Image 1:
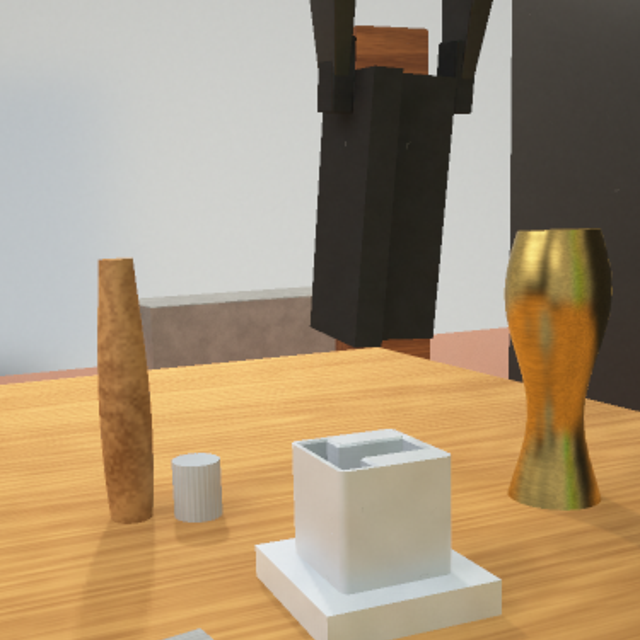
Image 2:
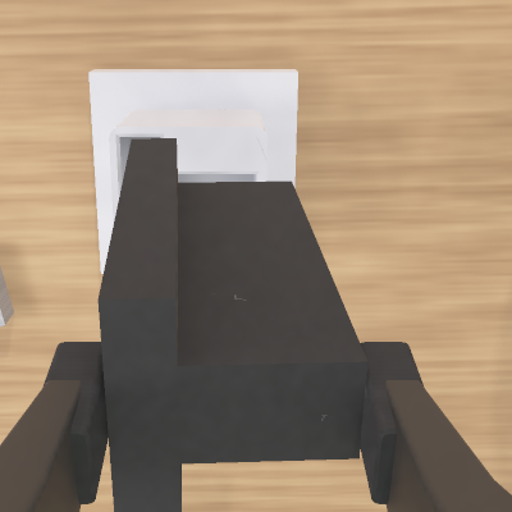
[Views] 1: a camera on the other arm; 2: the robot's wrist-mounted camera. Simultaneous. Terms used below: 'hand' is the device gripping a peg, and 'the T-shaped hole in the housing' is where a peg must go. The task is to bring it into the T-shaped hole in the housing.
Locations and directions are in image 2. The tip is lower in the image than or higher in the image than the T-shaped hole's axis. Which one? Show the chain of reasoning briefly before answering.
Tip at [213, 215], T-shaped hole at [189, 205]
Gap along the axis ≈ 42.1 mm
Pushed straight in, it lands at [216, 183]
Its miss has a component of 22.4 px up in the image
Scale that way ≈ 3.35 px/mm
Offset = 22.4 / 3.35 = 6.7 mm
So: higher

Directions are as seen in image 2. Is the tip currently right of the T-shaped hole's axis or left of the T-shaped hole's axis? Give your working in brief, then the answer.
Tip at [213, 215], T-shaped hole at [189, 205]
Gap along the axis ≈ 42.1 mm
Pushed straight in, it lands at [216, 183]
Its miss has a component of 26.9 px right
Scale that way ≈ 3.36 px/mm
Offset = 26.9 / 3.36 = 8.0 mm
So: right

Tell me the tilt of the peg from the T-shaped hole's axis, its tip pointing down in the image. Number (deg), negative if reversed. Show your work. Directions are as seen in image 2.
Tip at [213, 215]
50 mm back along its center line: [222, 295]
If it were straight, that would be at [208, 274]
The difference has a component of 21.8 px down in the image
At about 4.86 px/mm, that's 21.8 / 4.86 = 4.5 mm
Its tail end leans asin(4.5 / 50) = 5° that way, so its tip points up in the image
So: -5

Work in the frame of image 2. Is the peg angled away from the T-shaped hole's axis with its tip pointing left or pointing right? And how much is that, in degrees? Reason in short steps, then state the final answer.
Tip at [213, 215]
50 mm back along its center line: [222, 295]
If it were straight, that would be at [208, 274]
The difference has a component of 13.7 px right
At about 5.08 px/mm, that's 13.7 / 5.08 = 2.7 mm
Its tail end leans asin(2.7 / 50) = 3° that way, so its tip points left
So: left, 3 deg
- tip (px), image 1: [376, 335]
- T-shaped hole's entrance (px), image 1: [368, 448]
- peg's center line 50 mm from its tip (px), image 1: [387, 203]
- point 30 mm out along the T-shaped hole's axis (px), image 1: [367, 371]
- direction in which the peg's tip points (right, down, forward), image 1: [-0.04, 0.97, 0.22]
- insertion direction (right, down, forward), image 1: [0.04, 0.99, 0.15]
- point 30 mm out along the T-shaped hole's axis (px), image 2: [184, 230]
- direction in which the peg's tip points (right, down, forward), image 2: [-0.05, -0.46, 0.88]
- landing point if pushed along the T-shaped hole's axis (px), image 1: [378, 441]
